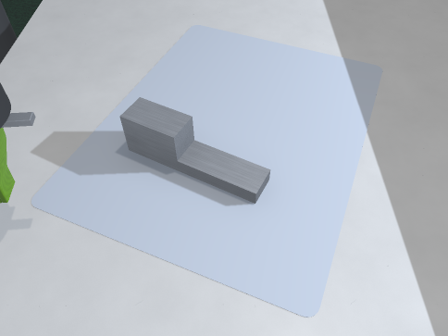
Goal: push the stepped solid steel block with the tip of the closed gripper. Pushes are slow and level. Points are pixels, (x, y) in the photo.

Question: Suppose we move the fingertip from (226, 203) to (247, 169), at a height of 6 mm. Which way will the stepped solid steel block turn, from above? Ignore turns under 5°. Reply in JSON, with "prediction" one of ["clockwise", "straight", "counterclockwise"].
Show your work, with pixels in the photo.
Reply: In the photo, it goes mostly up.
The center of mass is at (178, 144). Projected to the push's height, it's at (179, 153).
The push's line passes right of the center of mass.
Pushing up, right of the center of mass, turns it counterclockwise.
Answer: {"prediction": "counterclockwise"}
